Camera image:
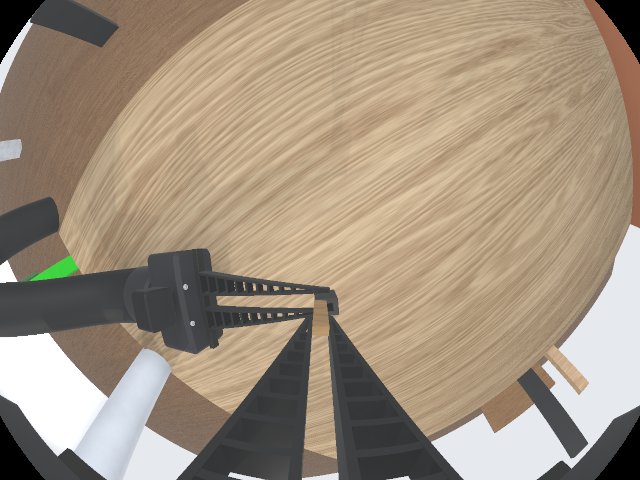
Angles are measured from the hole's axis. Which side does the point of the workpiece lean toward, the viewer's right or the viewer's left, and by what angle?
The viewer's right, 2°
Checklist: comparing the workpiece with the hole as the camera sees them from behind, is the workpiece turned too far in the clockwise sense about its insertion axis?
Yes
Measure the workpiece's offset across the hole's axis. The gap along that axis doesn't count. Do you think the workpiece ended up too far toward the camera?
Yes
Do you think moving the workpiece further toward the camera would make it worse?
Yes
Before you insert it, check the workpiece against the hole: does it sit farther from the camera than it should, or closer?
Closer
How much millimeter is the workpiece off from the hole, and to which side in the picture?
4 mm to the left
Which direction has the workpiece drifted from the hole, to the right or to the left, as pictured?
It has drifted to the left.
